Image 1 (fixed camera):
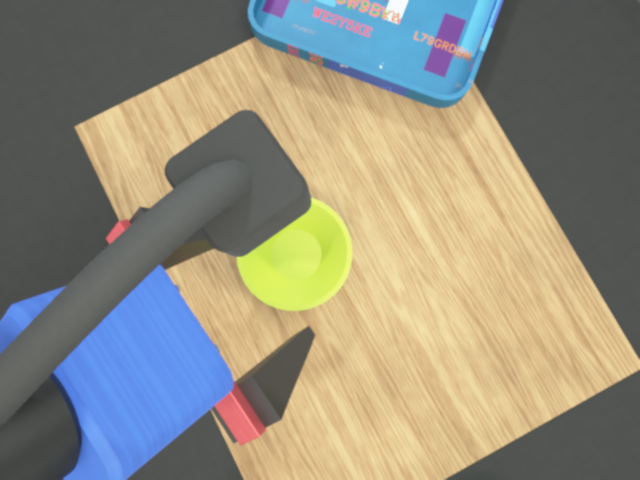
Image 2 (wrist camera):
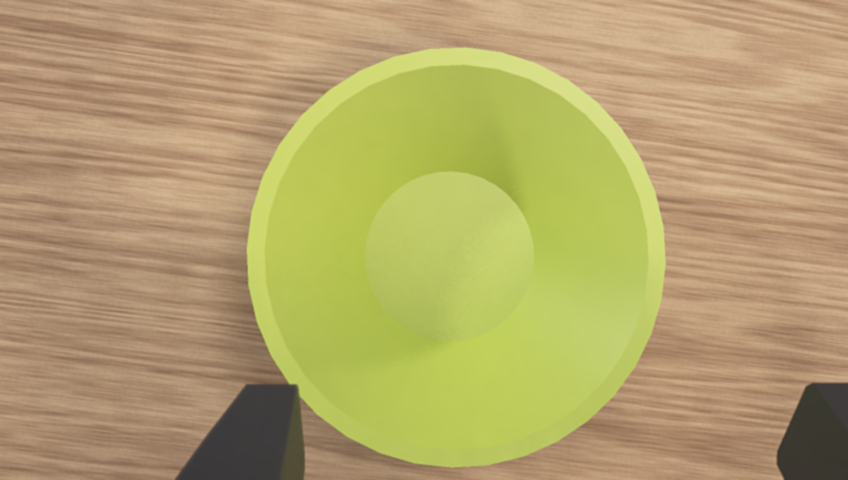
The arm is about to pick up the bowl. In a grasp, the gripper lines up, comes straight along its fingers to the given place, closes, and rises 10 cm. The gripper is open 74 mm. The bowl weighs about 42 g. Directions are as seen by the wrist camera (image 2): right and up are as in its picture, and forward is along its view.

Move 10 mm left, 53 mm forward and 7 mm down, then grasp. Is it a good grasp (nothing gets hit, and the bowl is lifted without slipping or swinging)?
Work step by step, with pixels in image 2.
Open fingertips: (296, 395) and (627, 394)
Their height above the table: 13 mm
Way in: clear.
The fingers overlap it by 18 mm from their tips.
They meet a corner or a slope.
That's too steep for friction to hold.
Answer: No.

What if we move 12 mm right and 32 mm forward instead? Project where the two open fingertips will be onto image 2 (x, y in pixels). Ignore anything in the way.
(389, 380) and (767, 379)

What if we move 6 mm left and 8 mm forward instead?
(276, 409) and (731, 407)

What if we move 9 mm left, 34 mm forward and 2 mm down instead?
(282, 390) and (657, 389)

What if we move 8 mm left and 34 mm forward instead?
(292, 378) and (665, 377)
